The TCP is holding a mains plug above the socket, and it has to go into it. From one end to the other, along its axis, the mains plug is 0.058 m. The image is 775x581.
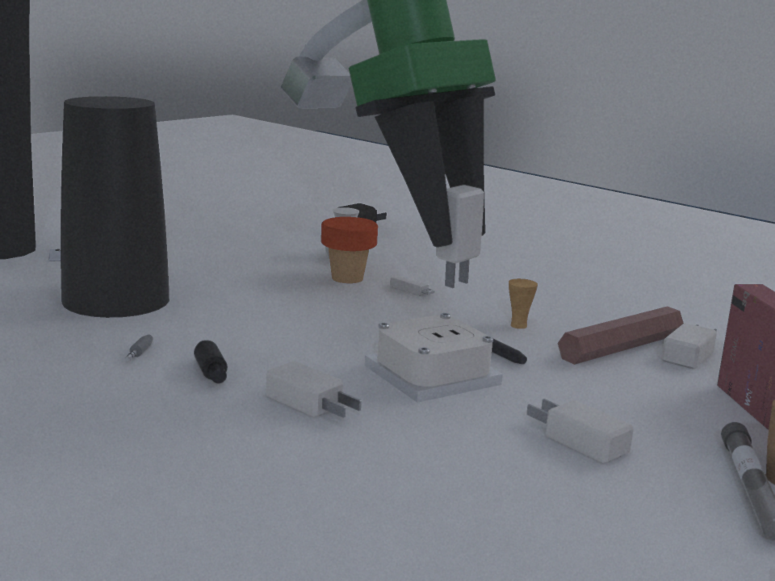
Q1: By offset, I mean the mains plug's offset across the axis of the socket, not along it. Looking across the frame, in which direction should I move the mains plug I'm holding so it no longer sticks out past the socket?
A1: To the left.
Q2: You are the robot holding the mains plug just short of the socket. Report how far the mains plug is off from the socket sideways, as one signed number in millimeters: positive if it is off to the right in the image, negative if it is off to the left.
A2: +3.9 mm
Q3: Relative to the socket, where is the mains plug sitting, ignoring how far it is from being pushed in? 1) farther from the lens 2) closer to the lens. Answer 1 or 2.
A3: 2
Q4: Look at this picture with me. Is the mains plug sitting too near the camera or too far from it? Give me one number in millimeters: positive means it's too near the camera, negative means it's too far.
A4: +5.6 mm
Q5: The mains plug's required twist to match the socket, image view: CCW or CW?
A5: CW
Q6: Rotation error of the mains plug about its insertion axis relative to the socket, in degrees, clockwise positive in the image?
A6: -14.6
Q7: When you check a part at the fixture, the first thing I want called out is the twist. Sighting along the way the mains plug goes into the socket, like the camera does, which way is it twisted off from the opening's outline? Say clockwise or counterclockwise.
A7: counterclockwise
